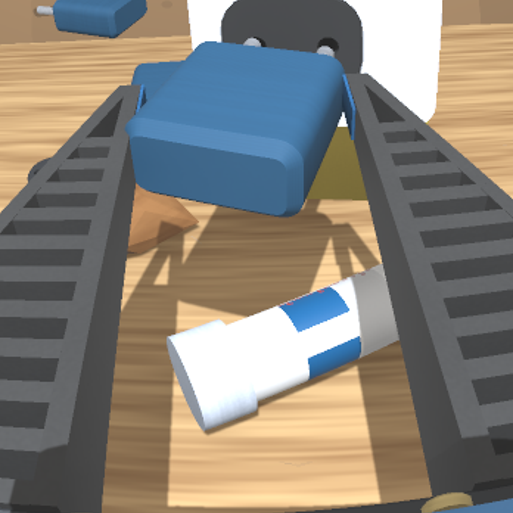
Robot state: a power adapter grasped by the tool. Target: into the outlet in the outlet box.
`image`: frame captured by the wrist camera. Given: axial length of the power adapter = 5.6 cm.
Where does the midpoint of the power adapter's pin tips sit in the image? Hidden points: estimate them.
(289, 48)
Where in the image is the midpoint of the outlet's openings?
(291, 46)
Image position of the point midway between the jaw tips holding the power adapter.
(244, 94)
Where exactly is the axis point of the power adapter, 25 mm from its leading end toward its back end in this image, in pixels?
(258, 96)
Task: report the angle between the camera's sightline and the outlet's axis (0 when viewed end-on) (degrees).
27°
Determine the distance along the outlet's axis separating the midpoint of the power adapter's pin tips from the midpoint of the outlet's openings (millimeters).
5 mm
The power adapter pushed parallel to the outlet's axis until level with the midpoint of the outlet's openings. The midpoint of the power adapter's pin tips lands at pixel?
(291, 39)
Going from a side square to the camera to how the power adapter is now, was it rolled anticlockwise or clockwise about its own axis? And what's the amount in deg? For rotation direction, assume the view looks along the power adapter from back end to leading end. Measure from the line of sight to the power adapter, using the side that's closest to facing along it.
anticlockwise, 30°
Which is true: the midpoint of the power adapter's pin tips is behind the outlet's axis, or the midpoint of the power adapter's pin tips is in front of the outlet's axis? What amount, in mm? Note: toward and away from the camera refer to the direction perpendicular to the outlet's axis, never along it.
in front, 2 mm
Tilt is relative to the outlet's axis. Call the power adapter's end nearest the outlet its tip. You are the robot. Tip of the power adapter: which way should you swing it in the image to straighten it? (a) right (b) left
b
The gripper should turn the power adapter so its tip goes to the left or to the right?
So the tip goes to the left.
